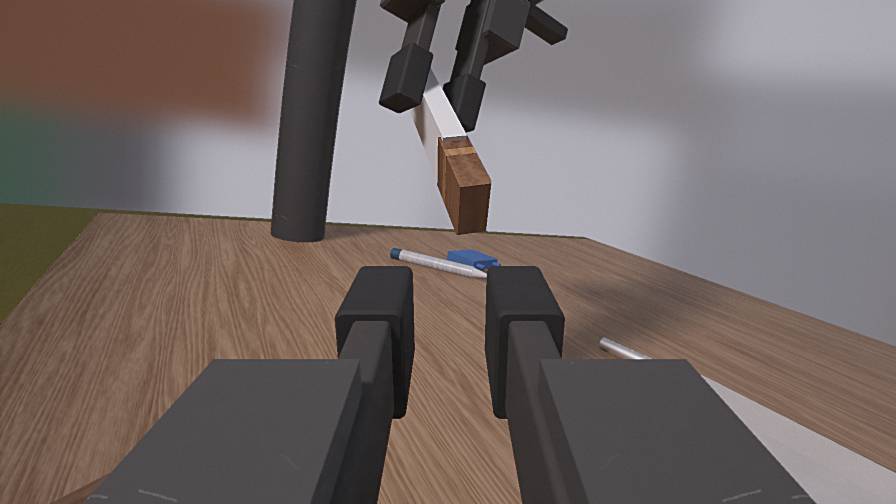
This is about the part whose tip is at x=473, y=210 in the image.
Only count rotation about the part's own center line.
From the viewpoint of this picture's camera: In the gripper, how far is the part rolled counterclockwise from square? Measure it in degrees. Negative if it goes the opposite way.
31

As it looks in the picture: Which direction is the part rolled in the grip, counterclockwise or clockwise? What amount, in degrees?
counterclockwise, 31 deg

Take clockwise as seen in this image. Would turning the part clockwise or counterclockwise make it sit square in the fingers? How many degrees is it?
clockwise, 31 deg
